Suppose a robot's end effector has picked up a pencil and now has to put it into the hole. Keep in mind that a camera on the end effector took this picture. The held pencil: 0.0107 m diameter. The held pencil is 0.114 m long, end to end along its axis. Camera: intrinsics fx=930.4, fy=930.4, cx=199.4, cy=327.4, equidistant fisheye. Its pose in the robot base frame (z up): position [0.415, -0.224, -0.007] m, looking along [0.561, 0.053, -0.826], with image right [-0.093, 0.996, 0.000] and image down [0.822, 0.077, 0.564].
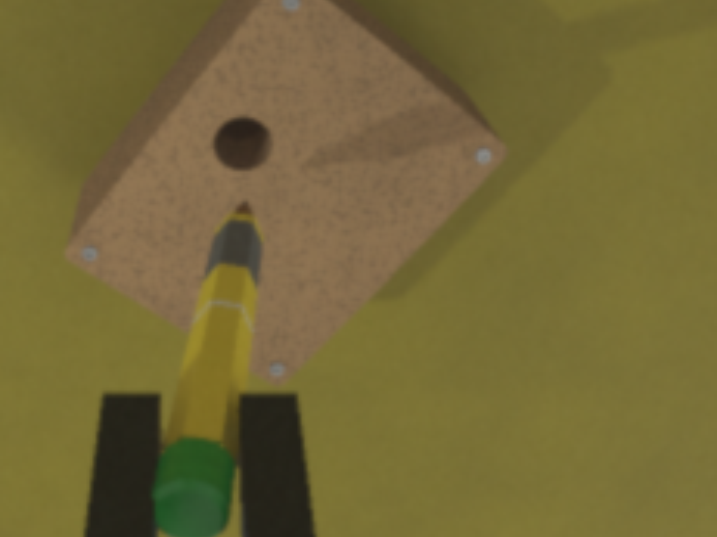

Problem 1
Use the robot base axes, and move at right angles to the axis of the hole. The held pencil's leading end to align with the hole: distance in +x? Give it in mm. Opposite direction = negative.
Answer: -9.1
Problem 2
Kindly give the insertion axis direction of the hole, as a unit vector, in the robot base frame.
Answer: [0.00, 0.00, -1.00]
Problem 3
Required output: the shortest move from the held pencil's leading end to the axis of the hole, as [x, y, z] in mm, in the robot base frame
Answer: [-9.1, -1.0, 0.0]
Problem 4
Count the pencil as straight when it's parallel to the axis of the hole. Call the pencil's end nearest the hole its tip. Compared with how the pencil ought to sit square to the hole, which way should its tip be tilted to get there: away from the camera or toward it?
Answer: Toward it
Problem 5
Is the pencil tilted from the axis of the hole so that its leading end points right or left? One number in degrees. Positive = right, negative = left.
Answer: +5
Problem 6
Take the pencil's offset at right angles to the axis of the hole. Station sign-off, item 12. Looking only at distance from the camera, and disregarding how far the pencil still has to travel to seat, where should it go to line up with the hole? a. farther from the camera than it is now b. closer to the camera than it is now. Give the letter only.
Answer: b
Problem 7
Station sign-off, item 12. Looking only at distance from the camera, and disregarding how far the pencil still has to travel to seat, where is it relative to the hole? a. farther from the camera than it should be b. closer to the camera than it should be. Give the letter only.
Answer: a
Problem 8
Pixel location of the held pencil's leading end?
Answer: [245, 202]
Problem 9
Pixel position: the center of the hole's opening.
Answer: [242, 144]
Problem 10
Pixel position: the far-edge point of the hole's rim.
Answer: [245, 171]
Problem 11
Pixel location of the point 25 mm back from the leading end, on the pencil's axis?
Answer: [237, 243]
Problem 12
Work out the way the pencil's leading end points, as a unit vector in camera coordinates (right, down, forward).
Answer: [0.11, -0.47, 0.87]
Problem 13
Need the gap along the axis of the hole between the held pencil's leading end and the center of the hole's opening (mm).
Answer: 13.6
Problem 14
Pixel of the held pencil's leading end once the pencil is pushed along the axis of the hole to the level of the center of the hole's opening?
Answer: [242, 177]
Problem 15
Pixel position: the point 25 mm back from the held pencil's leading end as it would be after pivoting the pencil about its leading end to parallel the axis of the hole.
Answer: [250, 254]
